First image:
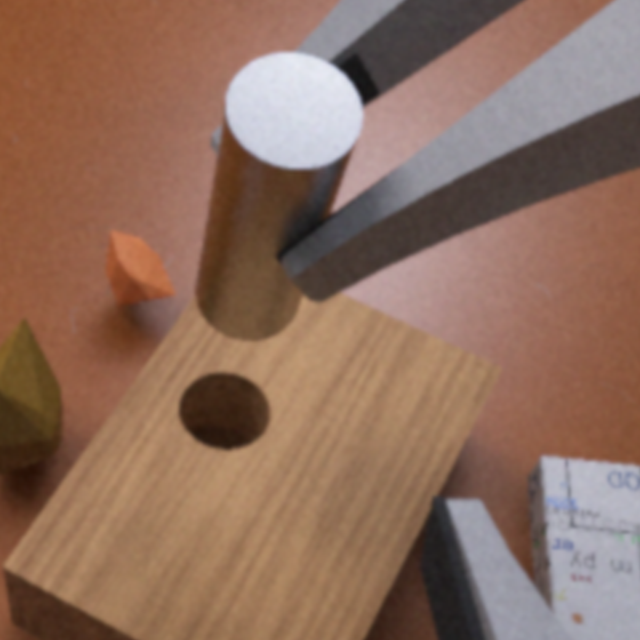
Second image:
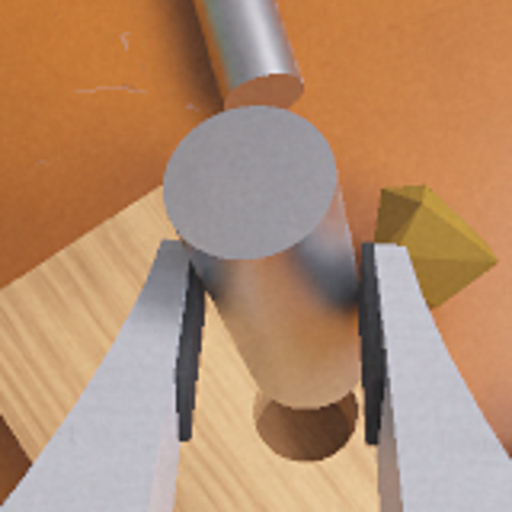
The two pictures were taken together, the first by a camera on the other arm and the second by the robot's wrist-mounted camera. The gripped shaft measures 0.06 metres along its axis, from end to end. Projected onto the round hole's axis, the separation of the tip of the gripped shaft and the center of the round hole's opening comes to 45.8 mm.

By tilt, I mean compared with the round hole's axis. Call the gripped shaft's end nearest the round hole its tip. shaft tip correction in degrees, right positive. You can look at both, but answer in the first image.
2
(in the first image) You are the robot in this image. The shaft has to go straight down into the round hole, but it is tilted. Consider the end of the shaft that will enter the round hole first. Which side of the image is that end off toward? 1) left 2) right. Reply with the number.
1
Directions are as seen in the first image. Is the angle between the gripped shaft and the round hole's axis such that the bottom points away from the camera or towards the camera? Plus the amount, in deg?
away, 9°
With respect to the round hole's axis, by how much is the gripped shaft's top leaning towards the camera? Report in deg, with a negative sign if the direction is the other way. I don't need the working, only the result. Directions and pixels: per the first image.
9
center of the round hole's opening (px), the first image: x=224, y=410
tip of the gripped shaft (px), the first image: x=247, y=293
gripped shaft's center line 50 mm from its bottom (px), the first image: x=284, y=148
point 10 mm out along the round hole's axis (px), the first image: x=228, y=387
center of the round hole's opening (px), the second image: x=305, y=411
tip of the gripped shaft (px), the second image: x=308, y=348
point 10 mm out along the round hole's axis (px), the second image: x=307, y=399
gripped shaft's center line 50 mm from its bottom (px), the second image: x=261, y=216
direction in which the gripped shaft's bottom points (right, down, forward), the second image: [0.14, 0.43, 0.89]
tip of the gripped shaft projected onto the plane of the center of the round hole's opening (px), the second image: x=301, y=410
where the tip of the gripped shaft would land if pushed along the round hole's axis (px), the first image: x=226, y=413
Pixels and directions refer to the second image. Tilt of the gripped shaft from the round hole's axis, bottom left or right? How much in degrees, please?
right, 9°
